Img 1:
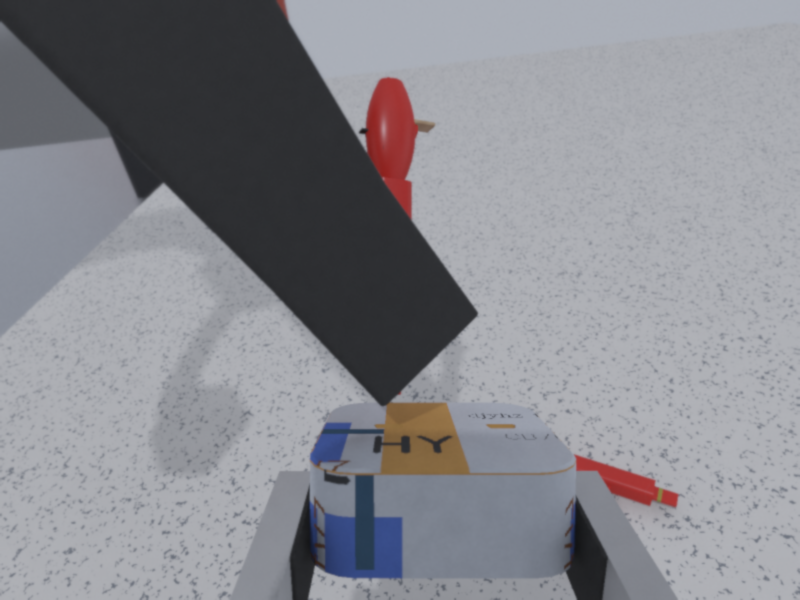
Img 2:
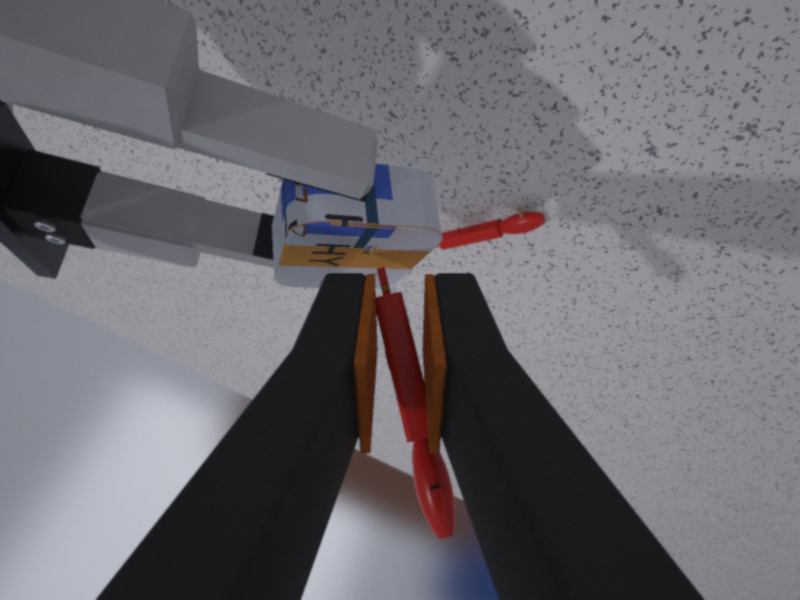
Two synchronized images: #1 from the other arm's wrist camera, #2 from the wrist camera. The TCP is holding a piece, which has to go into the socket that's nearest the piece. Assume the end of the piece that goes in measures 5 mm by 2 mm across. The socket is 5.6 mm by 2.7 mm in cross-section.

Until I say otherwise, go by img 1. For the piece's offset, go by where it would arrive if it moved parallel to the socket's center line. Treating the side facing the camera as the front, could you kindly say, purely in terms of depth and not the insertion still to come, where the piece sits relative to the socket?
Behind it
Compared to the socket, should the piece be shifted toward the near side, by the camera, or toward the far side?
Toward the near side, 2.4 mm.
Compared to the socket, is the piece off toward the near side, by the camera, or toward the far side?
Toward the far side, 2.4 mm.
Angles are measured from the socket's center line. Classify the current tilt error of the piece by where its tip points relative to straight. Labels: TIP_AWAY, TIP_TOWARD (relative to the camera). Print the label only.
TIP_TOWARD
